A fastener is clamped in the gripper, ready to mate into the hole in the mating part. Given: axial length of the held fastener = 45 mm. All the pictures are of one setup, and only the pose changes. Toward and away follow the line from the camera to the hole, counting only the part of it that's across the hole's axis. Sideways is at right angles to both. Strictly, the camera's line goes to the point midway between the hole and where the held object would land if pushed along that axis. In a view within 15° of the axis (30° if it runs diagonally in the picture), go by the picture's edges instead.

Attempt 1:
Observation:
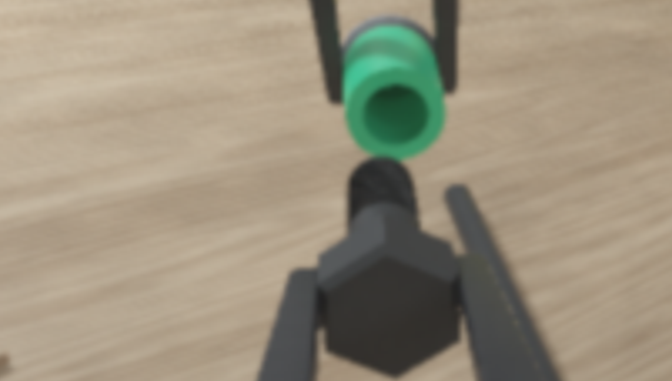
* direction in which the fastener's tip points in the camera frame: [0.04, -0.34, 0.94]

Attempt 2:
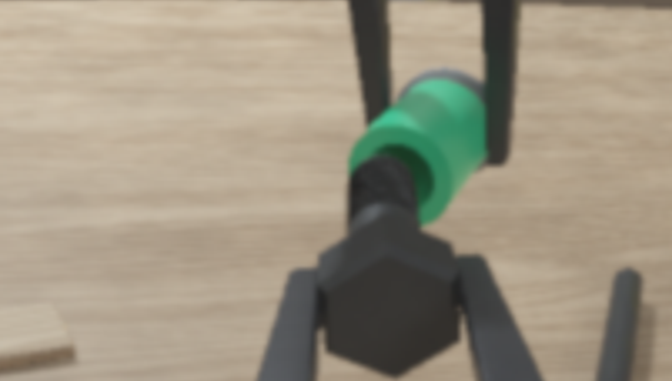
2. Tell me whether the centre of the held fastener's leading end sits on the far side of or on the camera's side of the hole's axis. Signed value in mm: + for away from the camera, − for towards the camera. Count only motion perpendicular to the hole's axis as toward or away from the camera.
-0.7
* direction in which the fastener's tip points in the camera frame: [0.04, -0.34, 0.94]
